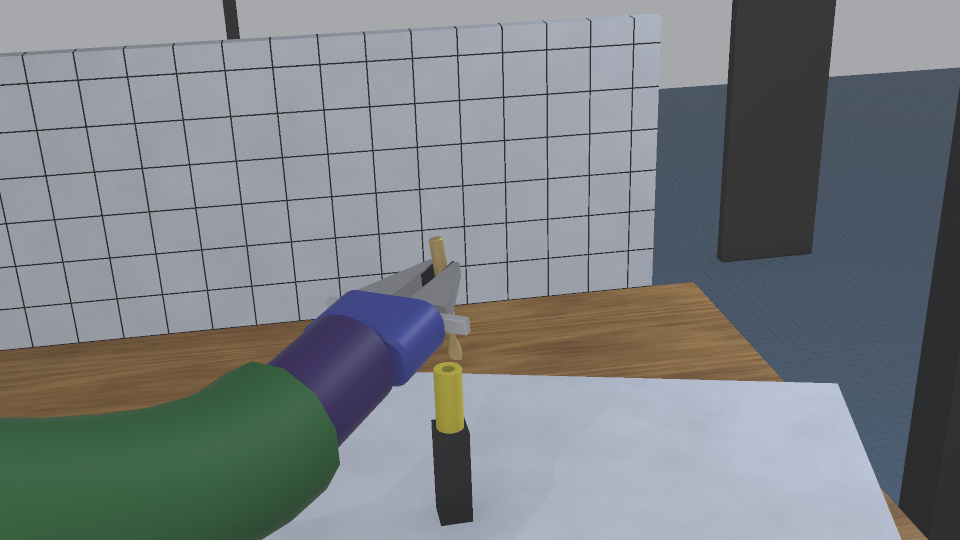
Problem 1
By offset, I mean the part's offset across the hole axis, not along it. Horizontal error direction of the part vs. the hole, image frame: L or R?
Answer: R
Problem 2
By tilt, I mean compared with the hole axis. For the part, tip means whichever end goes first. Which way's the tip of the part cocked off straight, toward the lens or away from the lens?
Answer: Toward
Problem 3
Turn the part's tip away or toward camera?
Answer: away
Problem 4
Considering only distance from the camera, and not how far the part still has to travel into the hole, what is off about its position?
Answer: It is too close to the camera
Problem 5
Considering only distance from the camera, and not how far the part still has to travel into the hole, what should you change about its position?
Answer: Move it farther from the camera
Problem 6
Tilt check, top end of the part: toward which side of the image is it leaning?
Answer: Left
